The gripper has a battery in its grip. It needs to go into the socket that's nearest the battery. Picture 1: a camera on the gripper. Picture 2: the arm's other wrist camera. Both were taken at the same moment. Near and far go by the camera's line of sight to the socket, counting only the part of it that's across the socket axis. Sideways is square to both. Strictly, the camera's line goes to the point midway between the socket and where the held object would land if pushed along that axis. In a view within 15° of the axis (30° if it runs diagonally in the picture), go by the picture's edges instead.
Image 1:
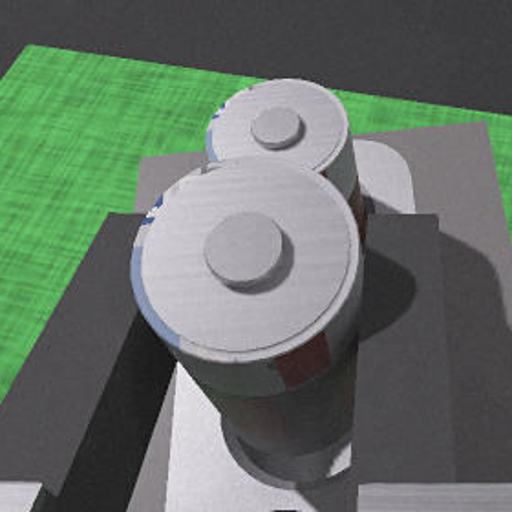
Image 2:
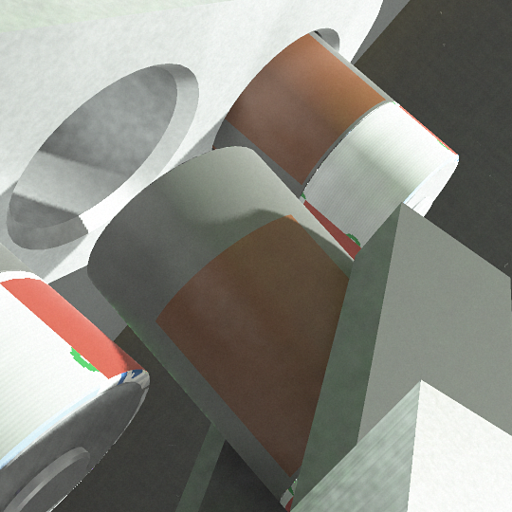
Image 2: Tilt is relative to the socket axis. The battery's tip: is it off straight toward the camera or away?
Away, by 4°.

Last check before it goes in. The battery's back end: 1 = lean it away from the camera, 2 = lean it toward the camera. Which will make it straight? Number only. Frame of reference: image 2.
1

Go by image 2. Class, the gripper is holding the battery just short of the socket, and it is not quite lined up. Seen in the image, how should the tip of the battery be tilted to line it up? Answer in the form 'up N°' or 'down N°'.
down 7°

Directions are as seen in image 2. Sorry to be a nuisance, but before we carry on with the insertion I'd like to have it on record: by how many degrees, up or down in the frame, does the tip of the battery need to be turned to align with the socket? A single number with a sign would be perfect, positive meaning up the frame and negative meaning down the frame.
-7°

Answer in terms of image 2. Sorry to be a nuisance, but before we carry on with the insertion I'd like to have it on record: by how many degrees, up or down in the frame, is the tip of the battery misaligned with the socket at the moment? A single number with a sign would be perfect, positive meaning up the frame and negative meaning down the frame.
+7°
